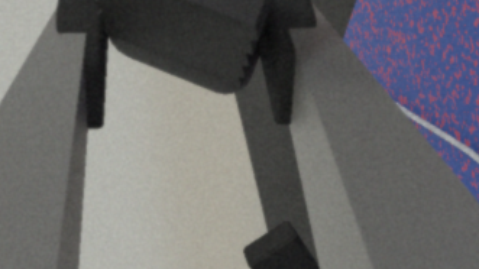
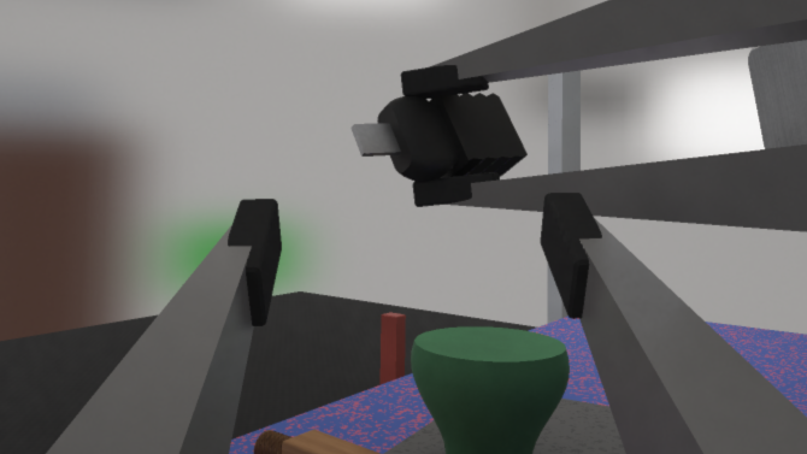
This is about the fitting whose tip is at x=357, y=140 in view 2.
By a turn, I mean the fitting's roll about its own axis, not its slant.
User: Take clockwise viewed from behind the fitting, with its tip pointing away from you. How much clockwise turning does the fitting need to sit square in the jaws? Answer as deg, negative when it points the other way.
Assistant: -24
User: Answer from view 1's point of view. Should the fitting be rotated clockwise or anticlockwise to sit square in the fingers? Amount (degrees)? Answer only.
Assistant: anticlockwise, 24°
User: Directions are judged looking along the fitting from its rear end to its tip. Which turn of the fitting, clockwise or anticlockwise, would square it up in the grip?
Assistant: anticlockwise
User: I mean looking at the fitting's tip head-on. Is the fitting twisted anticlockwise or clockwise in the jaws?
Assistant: anticlockwise
